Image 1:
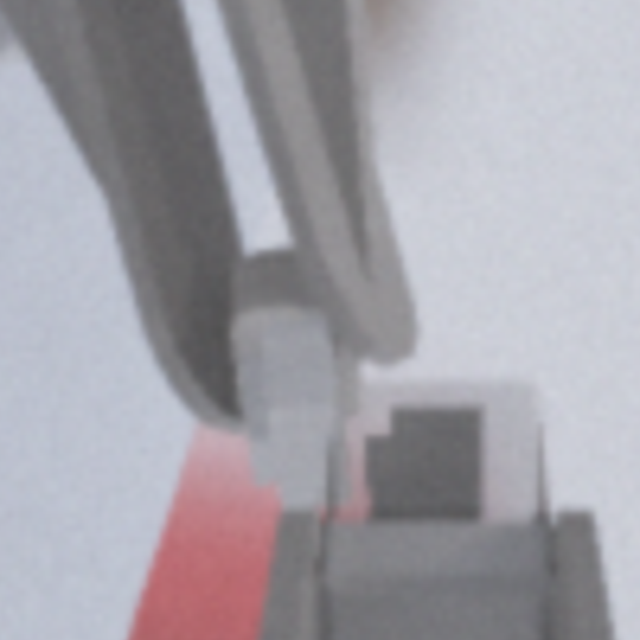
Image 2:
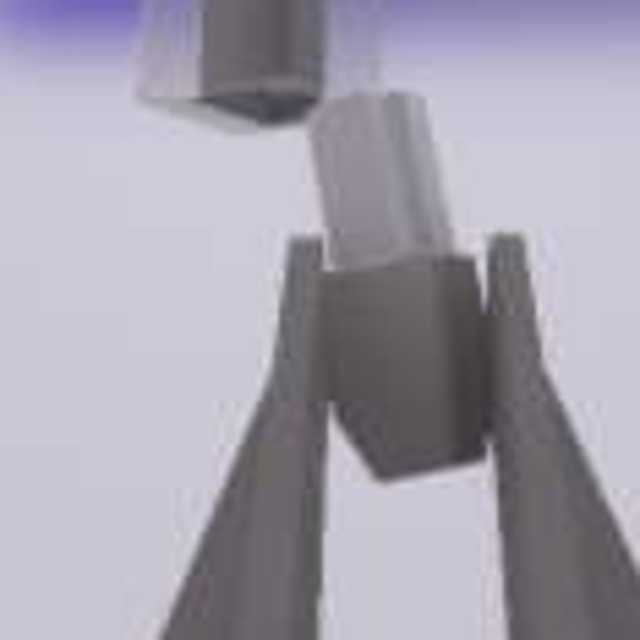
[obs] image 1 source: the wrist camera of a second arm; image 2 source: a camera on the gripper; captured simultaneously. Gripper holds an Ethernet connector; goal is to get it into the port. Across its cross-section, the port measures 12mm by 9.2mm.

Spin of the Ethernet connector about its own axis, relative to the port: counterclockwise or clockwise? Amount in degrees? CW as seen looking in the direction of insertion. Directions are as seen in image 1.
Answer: 4° clockwise
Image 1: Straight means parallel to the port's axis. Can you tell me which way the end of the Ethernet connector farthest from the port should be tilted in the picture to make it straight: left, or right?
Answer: Right
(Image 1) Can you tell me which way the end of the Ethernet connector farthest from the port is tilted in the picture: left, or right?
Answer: Left
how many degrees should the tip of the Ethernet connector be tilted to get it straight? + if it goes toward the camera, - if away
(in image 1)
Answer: -6°
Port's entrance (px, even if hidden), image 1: [436, 465]
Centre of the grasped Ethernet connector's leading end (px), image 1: [311, 456]
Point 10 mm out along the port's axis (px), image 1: [436, 395]
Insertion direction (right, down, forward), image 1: [0.00, 0.45, -0.89]
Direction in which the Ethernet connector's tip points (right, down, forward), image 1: [0.15, 0.35, -0.92]
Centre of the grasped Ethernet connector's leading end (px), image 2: [362, 107]
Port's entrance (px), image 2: [263, 108]
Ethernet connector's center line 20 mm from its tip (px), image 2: [403, 320]
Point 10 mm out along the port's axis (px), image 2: [260, 208]
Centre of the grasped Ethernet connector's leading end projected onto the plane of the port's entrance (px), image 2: [362, 92]
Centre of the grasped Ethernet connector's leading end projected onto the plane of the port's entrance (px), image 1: [310, 467]
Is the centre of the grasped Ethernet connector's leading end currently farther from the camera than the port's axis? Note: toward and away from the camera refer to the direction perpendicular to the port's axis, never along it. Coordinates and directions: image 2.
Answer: No
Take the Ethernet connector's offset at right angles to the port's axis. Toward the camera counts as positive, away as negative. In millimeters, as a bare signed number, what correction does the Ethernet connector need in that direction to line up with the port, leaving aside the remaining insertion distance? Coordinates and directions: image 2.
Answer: -6.0
